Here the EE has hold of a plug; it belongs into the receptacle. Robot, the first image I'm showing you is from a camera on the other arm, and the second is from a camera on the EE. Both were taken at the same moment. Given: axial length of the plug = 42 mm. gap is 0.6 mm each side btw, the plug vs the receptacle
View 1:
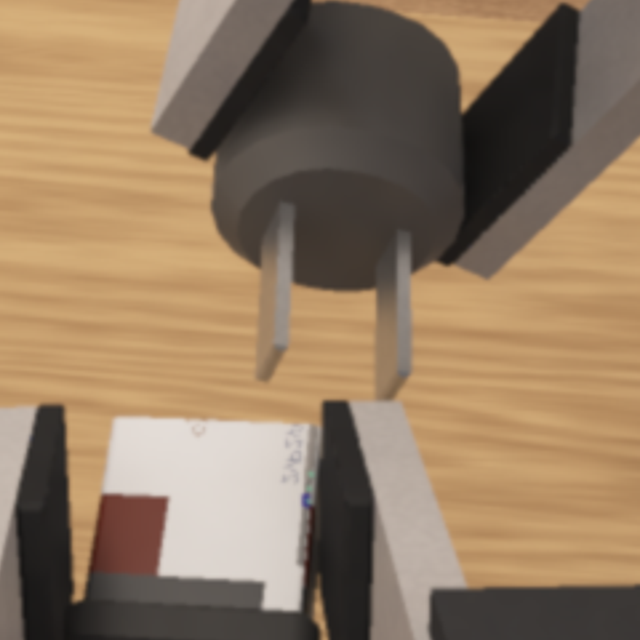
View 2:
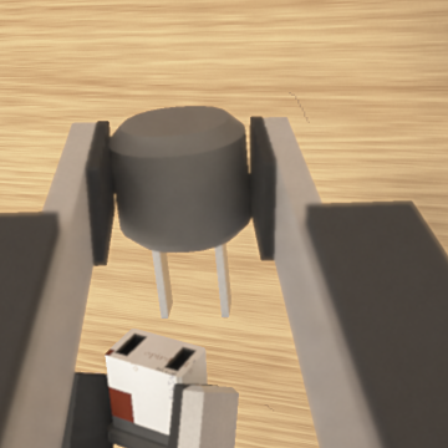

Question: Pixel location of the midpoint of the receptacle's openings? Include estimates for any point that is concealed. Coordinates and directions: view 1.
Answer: [221, 454]

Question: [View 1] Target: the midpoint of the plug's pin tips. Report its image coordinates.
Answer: [332, 379]

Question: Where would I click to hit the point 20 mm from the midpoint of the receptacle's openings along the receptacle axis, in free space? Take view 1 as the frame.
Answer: [243, 288]

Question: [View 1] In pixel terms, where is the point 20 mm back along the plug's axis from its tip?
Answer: [336, 223]

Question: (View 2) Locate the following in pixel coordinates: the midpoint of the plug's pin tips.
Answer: [197, 311]

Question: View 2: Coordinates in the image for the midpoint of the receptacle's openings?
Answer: [155, 351]

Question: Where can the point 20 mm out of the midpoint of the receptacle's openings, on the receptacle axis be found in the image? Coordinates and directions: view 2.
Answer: [148, 271]

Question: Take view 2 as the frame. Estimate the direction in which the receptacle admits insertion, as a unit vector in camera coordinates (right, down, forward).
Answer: [0.06, 0.91, 0.41]

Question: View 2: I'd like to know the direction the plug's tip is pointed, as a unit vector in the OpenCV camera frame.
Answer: [0.10, 0.92, 0.38]

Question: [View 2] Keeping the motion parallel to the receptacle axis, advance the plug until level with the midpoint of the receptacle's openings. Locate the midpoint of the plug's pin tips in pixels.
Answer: [199, 355]

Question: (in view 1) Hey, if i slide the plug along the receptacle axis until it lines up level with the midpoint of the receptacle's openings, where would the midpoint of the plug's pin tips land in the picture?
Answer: [323, 475]

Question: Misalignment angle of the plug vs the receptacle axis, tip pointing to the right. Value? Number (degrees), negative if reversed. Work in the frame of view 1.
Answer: 3.2

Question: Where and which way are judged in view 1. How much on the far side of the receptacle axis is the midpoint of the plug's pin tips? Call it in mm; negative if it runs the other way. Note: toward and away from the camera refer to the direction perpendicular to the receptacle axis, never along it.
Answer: 2

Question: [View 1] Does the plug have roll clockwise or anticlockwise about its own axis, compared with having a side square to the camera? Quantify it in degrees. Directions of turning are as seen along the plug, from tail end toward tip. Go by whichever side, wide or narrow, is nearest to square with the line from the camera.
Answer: Anticlockwise, 18.4°

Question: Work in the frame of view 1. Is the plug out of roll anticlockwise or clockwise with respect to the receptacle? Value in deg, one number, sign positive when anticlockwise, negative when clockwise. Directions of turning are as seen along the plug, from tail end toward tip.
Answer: 21.3

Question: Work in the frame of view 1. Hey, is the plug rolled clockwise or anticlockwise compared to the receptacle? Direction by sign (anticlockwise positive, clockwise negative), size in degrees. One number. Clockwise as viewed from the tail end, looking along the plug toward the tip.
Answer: 21.3

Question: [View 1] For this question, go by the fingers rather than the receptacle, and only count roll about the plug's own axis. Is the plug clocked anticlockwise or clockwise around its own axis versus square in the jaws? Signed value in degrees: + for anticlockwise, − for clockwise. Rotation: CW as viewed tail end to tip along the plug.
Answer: -9.1

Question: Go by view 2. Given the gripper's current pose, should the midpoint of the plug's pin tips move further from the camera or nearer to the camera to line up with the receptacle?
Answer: Further
